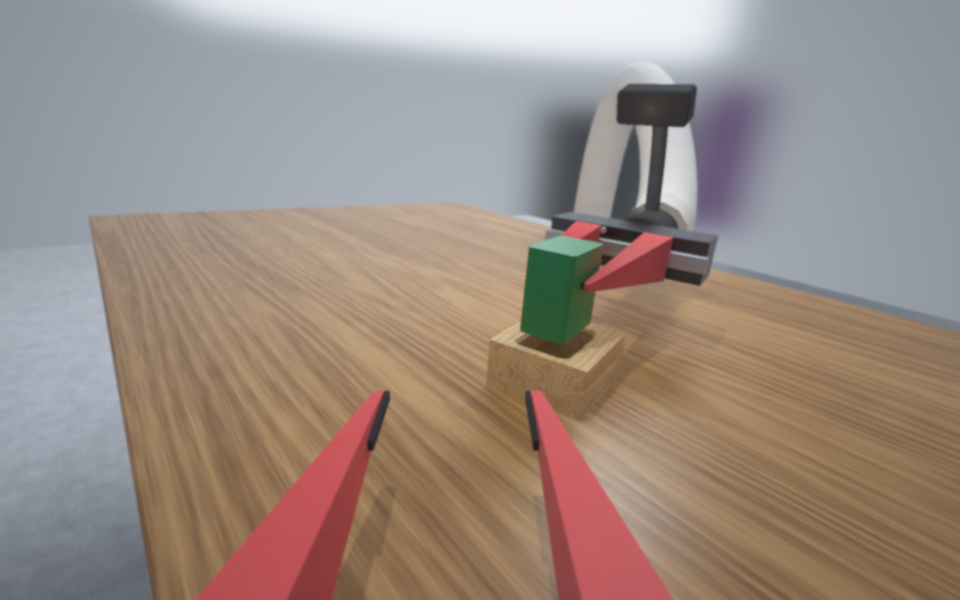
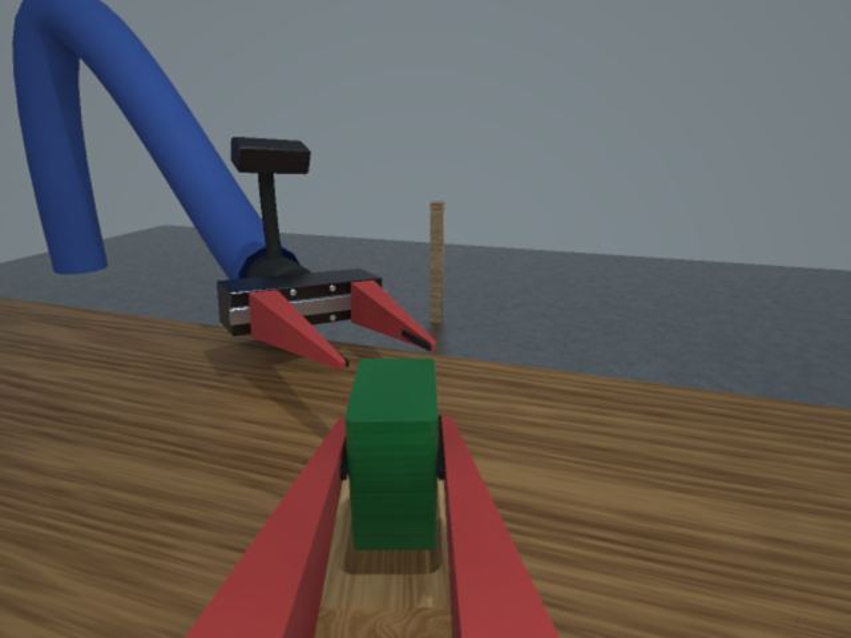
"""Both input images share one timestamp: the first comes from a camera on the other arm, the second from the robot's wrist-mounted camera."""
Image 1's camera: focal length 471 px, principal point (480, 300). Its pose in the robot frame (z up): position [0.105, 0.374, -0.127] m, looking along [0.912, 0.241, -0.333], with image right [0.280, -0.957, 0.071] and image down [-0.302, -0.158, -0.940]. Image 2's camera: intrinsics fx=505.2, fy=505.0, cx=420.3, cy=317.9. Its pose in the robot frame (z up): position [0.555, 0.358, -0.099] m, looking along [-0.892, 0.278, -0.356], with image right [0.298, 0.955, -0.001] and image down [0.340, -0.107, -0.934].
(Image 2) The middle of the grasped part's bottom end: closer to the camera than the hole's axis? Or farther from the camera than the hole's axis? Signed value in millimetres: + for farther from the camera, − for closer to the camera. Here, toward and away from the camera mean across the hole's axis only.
0

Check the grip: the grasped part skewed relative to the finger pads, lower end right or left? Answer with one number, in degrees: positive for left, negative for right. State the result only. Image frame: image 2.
0

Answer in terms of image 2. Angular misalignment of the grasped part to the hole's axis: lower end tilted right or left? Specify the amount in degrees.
0°
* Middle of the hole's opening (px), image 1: (557, 337)
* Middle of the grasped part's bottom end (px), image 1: (556, 326)
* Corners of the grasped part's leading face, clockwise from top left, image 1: (518, 331), (550, 311), (591, 322), (562, 345)
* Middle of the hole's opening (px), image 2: (392, 518)
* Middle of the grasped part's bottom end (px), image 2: (397, 504)
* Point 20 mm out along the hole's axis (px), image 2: (391, 478)
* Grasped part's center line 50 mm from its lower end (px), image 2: (394, 396)
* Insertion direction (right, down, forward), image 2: [0.00, 0.93, 0.36]
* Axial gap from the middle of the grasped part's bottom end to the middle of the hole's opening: 7 mm
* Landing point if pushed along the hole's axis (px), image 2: (397, 518)
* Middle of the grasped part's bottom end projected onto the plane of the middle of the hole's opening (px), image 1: (554, 336)

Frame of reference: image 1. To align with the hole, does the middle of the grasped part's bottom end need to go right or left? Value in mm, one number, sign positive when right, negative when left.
2
